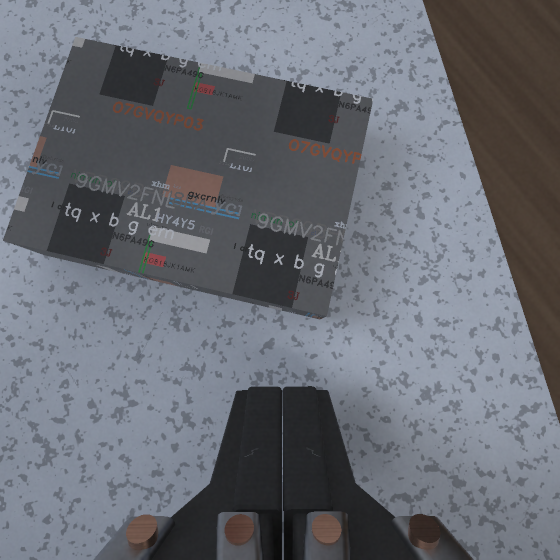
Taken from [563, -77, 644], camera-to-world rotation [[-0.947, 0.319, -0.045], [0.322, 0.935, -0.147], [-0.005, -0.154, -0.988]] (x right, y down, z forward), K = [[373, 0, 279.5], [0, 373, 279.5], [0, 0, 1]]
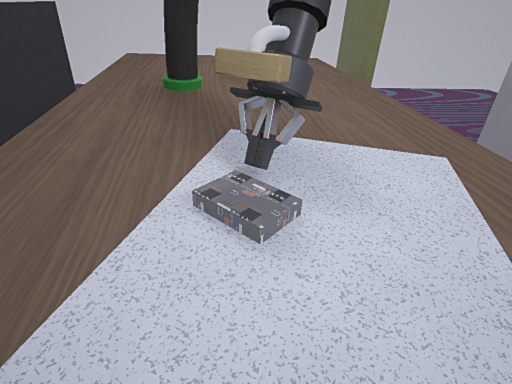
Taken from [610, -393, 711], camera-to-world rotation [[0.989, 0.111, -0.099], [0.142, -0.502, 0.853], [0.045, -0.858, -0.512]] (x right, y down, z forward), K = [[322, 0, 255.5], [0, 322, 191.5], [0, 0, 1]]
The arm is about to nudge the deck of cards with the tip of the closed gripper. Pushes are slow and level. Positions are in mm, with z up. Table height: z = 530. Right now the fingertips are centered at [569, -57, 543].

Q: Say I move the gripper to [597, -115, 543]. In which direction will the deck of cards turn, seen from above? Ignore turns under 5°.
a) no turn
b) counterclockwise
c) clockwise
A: c

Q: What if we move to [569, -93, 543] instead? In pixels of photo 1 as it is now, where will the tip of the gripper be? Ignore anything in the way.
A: [239, 288]
